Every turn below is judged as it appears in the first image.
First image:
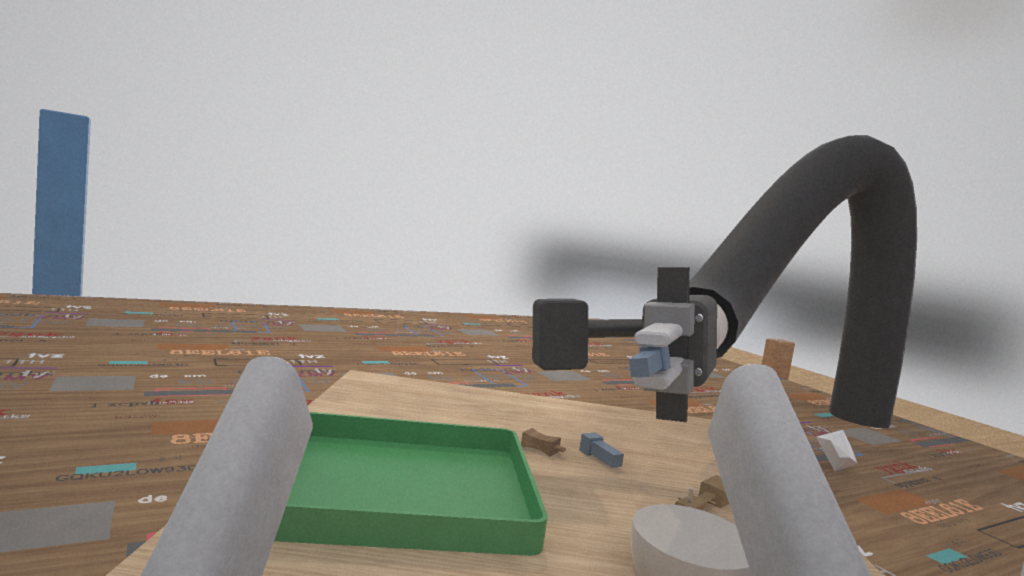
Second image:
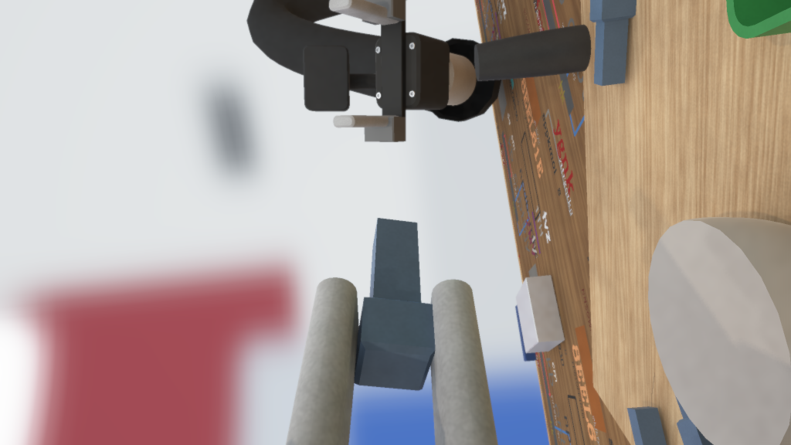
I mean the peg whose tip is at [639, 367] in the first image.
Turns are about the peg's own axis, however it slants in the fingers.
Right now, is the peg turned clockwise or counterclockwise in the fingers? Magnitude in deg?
8° counterclockwise
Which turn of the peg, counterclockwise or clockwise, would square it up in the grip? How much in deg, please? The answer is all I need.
8° clockwise
